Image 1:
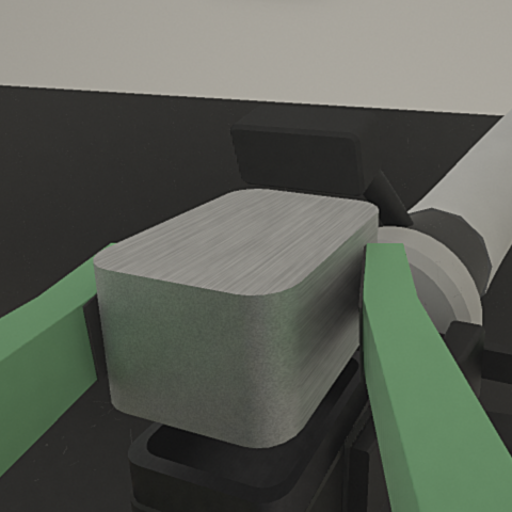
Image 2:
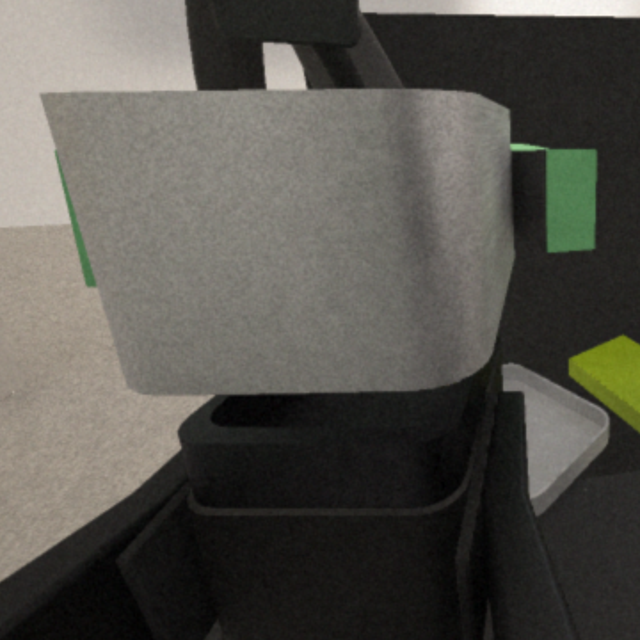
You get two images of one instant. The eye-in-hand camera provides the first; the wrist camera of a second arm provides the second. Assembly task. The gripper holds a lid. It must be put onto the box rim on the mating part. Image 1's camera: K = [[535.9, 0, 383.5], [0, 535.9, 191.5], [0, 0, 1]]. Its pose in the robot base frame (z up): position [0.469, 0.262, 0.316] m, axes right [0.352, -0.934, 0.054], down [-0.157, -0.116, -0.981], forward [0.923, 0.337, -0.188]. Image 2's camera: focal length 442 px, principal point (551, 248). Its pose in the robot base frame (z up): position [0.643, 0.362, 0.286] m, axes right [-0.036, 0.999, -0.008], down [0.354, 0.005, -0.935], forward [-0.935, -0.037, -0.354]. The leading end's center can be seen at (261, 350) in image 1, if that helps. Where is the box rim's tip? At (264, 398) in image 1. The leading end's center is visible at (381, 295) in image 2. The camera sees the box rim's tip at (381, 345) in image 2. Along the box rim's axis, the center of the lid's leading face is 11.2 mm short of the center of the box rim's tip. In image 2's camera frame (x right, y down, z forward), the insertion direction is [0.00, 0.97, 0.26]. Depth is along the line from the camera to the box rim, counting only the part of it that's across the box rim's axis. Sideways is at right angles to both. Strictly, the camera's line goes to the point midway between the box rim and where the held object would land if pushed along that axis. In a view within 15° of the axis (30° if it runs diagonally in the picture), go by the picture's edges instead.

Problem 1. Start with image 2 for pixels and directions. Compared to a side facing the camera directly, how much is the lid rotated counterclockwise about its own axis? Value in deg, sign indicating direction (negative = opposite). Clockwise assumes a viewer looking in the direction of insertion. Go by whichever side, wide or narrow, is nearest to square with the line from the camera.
-21.7

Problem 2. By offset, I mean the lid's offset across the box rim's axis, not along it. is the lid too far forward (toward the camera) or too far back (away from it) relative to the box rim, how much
too far forward, 3.9 mm

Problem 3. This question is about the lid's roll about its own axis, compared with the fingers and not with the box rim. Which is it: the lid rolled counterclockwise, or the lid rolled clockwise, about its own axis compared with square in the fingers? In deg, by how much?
clockwise, 17.9°

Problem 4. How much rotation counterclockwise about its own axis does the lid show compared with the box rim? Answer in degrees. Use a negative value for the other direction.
0.8

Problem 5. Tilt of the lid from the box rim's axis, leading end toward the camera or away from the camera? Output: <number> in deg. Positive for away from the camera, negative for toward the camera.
0.1

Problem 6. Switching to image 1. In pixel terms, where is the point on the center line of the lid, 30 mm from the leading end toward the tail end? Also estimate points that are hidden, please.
(256, 235)

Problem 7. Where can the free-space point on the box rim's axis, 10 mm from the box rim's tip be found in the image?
(262, 363)

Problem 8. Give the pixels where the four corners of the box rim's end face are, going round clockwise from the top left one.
(115, 458), (255, 329), (376, 354), (279, 510)

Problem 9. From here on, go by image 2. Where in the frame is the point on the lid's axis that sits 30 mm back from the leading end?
(359, 117)

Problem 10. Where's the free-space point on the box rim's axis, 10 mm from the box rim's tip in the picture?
(376, 295)

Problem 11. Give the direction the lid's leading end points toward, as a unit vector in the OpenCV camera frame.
[0.01, 0.96, 0.26]

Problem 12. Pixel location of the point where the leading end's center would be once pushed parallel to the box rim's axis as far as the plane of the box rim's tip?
(387, 353)

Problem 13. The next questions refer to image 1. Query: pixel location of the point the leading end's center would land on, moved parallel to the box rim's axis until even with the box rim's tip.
(263, 388)
